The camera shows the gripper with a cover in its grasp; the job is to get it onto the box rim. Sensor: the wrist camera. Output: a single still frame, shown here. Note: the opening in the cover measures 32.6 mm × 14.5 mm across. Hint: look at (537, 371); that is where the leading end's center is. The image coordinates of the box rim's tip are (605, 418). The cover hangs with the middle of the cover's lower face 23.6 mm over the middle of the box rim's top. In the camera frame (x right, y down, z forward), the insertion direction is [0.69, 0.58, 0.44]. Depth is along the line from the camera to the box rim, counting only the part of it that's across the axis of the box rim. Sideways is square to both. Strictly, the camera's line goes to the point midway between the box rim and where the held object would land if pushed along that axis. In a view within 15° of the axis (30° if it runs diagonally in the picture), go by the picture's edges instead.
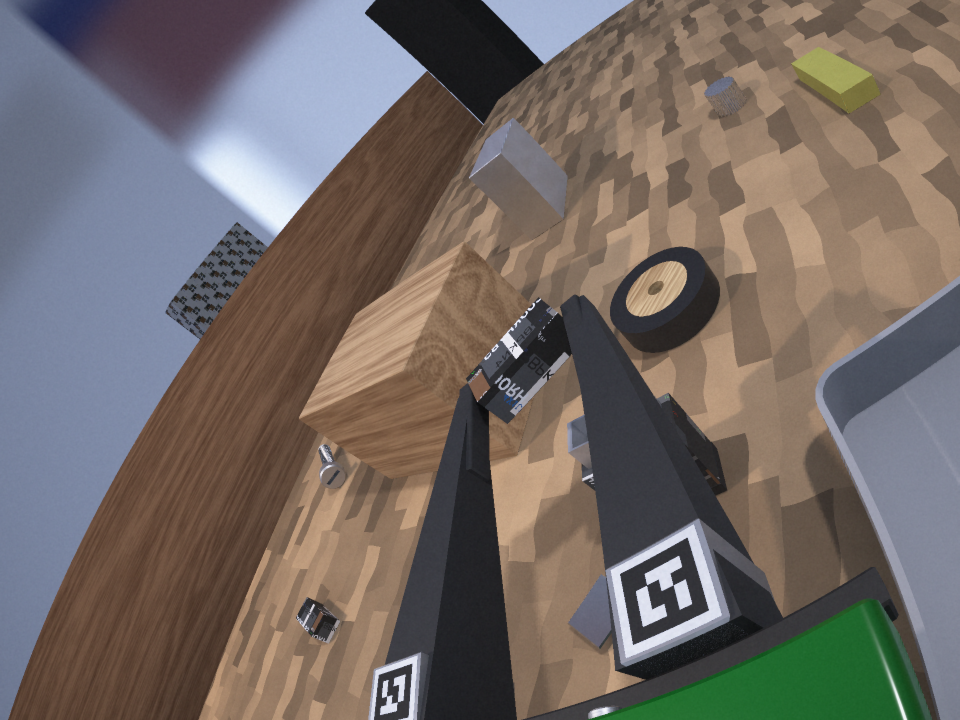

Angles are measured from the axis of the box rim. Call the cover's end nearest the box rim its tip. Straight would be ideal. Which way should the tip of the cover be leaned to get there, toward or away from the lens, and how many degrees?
Away from the lens, 2°

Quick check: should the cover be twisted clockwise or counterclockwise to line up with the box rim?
clockwise

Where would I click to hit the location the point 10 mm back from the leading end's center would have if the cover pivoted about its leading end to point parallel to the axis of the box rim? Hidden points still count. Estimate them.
(517, 353)

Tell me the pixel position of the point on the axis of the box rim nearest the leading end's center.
(561, 378)

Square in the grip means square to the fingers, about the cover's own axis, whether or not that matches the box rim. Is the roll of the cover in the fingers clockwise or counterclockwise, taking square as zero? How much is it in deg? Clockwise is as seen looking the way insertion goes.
Counterclockwise, 18°

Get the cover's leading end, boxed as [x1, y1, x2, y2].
[494, 321, 586, 424]

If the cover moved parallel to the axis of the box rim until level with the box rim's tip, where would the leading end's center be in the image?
(581, 409)

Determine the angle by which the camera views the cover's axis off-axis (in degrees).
61°

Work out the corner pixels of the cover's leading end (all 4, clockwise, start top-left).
(565, 321), (586, 339), (508, 424), (494, 399)

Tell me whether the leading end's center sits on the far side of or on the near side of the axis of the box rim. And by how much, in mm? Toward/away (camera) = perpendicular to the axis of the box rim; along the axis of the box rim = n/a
Far side, 13 mm

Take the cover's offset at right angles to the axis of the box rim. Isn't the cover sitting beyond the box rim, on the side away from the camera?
Yes

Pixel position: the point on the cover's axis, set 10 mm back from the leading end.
(516, 353)

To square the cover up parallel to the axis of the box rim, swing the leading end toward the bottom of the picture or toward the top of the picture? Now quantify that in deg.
Down, 2°
